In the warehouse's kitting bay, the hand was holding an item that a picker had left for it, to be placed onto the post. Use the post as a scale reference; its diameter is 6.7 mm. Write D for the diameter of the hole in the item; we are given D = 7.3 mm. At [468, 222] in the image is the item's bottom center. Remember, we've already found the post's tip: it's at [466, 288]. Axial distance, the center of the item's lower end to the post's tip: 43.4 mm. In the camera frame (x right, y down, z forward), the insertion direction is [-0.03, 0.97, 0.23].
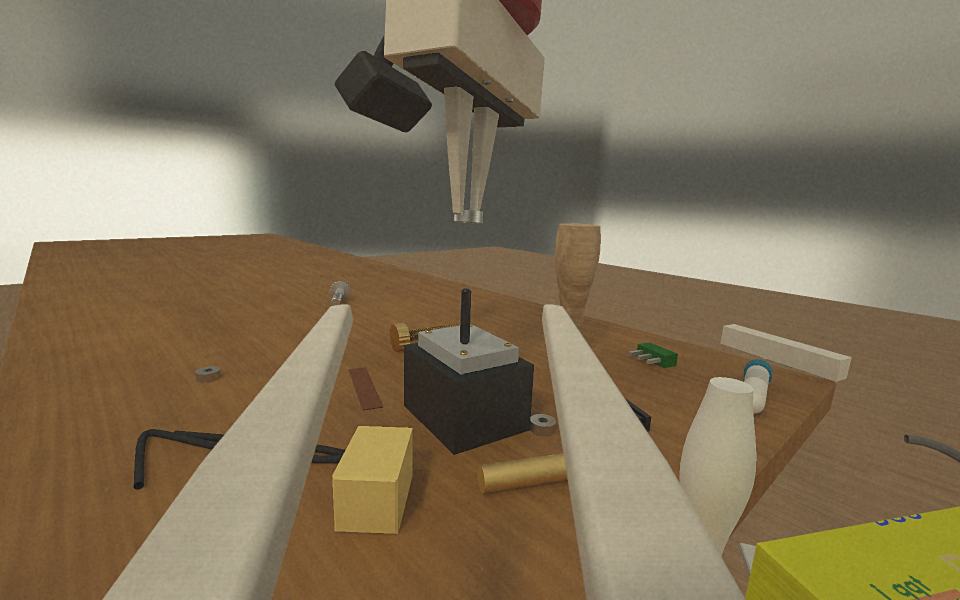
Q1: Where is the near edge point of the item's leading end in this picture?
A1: [468, 222]

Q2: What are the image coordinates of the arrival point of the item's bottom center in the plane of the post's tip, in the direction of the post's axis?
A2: [466, 288]

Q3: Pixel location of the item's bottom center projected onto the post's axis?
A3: [468, 222]

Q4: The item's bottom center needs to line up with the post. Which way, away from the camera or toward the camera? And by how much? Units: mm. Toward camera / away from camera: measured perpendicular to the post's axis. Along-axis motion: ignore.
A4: Hard to tell from this view: probably between 4.0 mm toward and 10.0 mm away. A closer look or another angle would help.

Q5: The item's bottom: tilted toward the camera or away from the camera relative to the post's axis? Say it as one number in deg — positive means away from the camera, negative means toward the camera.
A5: -6

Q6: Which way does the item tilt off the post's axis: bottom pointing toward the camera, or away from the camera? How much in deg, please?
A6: 6° toward

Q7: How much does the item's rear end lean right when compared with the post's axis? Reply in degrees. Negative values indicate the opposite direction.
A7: +2
